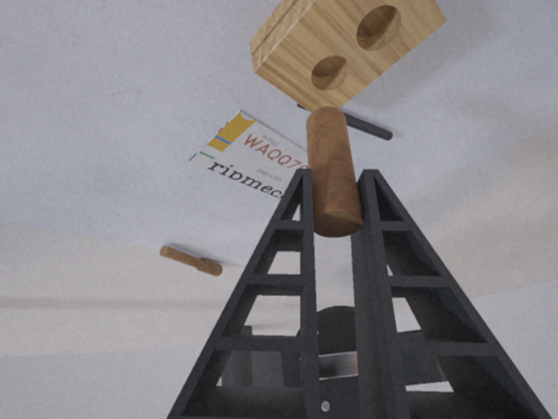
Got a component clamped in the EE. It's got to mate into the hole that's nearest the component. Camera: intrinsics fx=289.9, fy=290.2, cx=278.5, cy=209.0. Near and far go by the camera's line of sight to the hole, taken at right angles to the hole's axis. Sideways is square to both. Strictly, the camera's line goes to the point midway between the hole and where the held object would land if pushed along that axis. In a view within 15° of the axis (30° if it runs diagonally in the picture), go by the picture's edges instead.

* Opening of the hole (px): (330, 74)
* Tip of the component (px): (325, 123)
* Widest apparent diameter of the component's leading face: 40 px
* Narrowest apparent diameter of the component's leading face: 31 px
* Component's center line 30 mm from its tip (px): (334, 201)
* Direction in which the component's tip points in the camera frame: [0.02, -0.82, 0.57]
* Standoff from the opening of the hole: 20.7 mm
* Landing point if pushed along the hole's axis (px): (314, 80)
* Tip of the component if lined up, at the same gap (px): (344, 117)
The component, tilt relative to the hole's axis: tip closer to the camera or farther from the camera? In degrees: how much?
Farther, 8°
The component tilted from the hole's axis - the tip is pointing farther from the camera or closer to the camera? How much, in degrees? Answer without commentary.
Farther, 8°
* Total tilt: 9°
